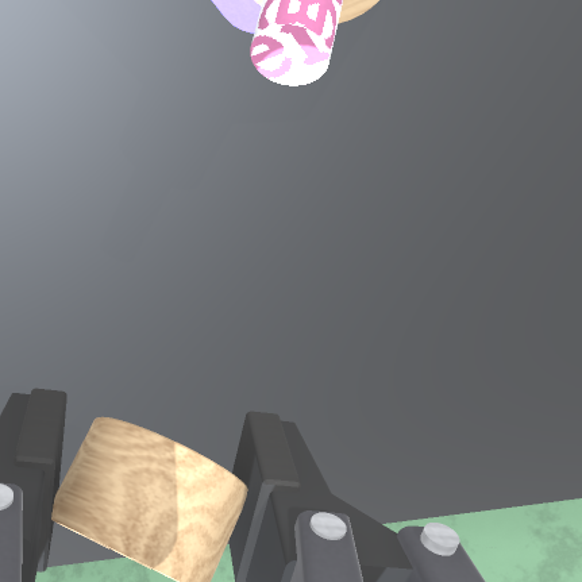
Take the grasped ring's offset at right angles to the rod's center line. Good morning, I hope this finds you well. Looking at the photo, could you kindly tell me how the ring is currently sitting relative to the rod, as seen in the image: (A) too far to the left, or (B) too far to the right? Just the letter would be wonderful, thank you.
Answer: A
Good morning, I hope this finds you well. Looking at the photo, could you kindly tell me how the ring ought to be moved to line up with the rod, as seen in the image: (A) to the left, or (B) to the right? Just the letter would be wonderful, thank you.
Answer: B
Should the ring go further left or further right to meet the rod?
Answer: right
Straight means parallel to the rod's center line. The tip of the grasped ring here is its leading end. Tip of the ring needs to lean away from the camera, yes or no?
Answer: Yes
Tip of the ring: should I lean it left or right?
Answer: Left.
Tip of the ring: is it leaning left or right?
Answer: Right.
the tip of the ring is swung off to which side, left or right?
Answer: right
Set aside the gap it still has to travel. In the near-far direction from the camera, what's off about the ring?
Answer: It's too far from the camera.
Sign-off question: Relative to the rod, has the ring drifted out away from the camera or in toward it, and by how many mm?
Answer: Out away from the camera, 20.7 mm
